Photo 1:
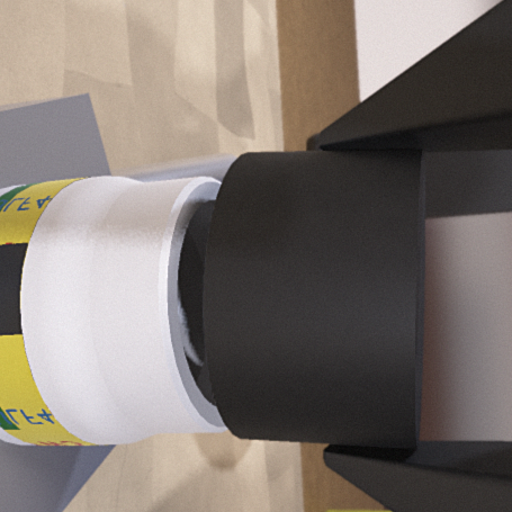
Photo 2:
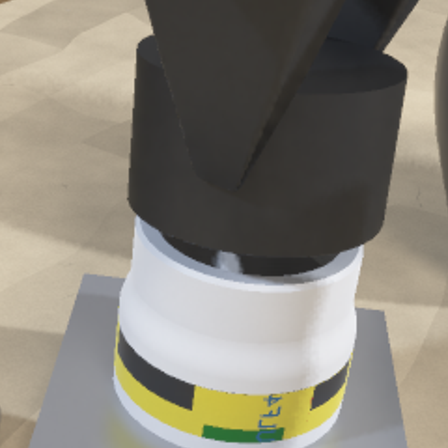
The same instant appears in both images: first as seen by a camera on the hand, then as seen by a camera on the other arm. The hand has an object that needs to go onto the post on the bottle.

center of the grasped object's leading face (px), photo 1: [253, 295]
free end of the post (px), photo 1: [225, 303]
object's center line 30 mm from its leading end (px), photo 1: [416, 298]
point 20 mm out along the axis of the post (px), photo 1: [328, 297]
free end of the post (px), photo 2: [249, 227]
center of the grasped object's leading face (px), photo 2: [254, 204]
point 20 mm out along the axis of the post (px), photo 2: [262, 139]
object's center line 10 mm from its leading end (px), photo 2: [259, 158]
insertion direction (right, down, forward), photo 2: [-0.09, 0.88, 0.47]
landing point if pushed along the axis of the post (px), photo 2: [250, 230]
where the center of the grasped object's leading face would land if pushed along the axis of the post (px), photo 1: [223, 297]

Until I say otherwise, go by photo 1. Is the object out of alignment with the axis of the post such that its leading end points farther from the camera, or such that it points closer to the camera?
closer

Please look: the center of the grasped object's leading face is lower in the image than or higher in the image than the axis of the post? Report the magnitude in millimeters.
higher, 1.2 mm

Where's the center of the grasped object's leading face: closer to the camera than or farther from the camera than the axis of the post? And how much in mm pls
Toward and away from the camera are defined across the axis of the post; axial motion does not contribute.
closer, 0.8 mm

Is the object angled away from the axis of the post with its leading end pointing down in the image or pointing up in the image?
up
